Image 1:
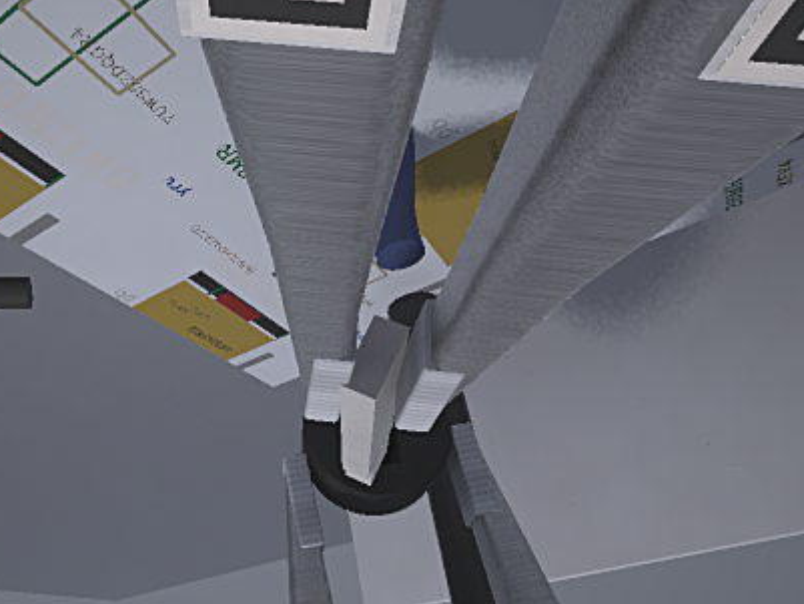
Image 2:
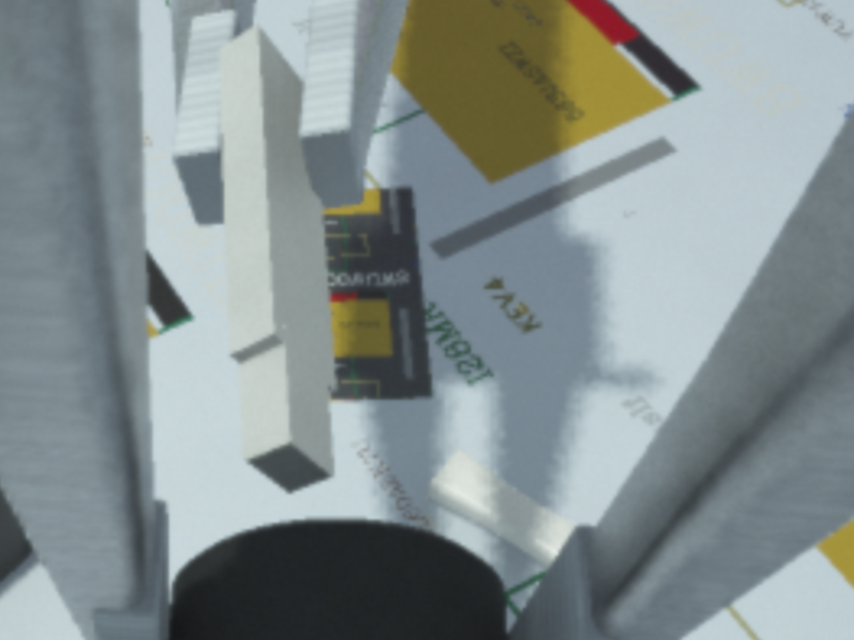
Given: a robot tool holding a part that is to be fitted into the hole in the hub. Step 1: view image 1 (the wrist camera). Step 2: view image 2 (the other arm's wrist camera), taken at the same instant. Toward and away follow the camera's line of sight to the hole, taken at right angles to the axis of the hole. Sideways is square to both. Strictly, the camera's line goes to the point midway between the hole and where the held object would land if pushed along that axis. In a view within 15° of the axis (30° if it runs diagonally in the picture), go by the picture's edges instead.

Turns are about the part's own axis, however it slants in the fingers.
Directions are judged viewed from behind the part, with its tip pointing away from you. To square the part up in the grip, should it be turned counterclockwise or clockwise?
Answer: Counterclockwise
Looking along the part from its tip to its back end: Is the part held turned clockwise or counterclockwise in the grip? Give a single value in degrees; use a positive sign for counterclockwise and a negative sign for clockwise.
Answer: +20
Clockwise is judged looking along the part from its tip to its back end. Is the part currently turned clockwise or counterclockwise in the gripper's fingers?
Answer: Counterclockwise
